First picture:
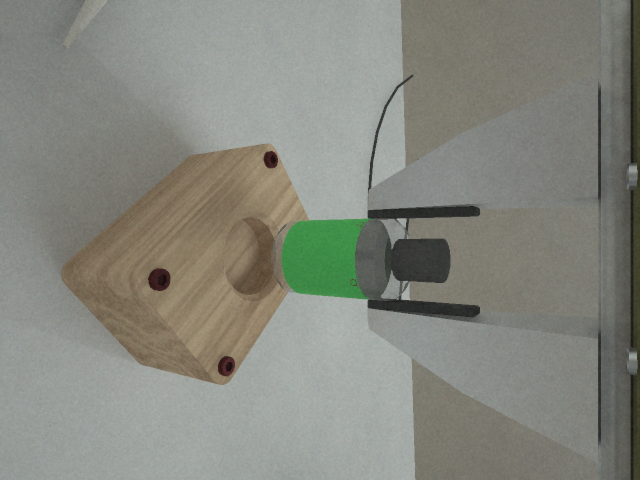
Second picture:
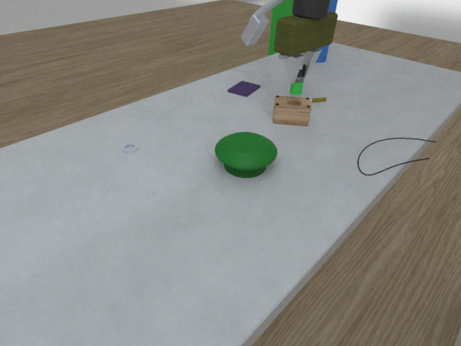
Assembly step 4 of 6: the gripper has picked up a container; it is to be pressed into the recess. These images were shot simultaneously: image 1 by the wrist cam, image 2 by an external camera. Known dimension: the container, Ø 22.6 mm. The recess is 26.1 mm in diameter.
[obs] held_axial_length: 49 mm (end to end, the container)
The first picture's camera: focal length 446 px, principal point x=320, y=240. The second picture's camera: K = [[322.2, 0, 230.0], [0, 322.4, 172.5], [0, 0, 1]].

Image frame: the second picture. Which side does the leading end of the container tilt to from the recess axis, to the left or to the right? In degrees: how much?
0°

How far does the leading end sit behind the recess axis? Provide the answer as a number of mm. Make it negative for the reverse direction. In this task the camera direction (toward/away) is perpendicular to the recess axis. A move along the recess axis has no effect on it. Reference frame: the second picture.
+0.1

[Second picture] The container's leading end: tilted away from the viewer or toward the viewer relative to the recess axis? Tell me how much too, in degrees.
0°
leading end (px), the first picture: x=290, y=256
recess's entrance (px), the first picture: x=256, y=256
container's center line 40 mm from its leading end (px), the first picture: x=409, y=259
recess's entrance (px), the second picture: x=294, y=102
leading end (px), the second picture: x=295, y=95
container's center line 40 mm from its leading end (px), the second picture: x=298, y=75
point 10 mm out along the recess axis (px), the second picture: x=294, y=97
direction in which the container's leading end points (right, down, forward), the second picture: [-0.02, 0.80, 0.60]
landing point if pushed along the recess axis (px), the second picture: x=294, y=102
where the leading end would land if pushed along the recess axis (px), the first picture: x=256, y=255
